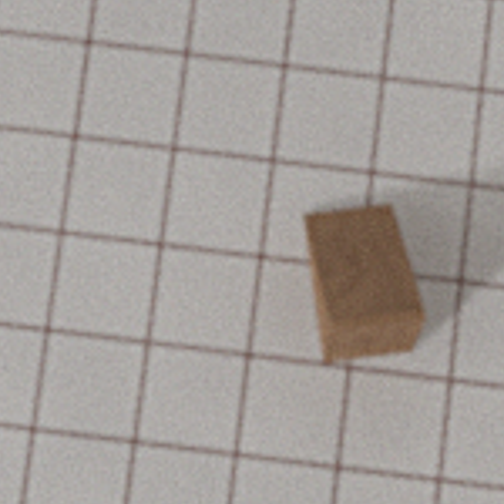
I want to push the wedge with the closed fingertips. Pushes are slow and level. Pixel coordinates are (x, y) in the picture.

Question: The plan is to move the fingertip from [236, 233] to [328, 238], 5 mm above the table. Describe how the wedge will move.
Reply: It slides, and turns clockwise by about 35° (seen from above).
